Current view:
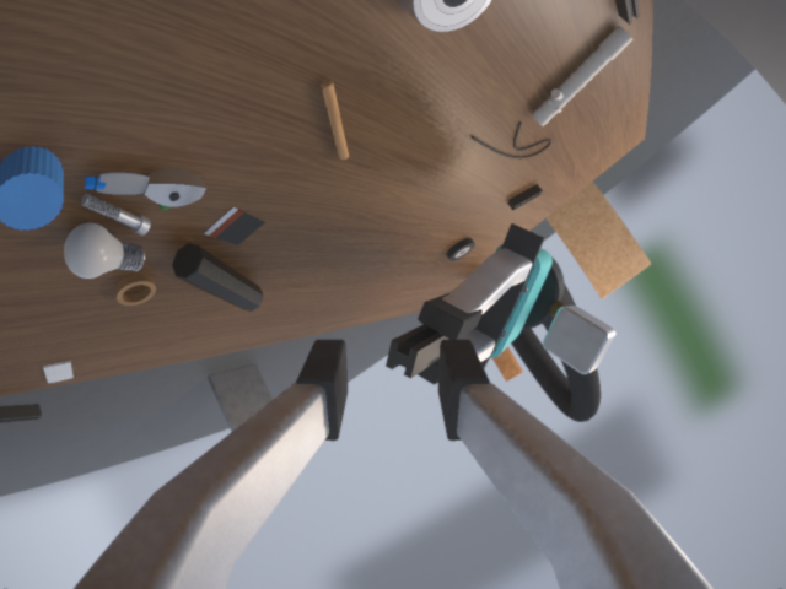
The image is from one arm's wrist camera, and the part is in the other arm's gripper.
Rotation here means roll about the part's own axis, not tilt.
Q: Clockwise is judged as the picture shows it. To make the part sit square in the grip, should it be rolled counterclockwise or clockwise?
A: Clockwise
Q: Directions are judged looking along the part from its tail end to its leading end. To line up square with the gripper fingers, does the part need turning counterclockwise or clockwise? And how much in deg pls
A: Counterclockwise, 7.5°
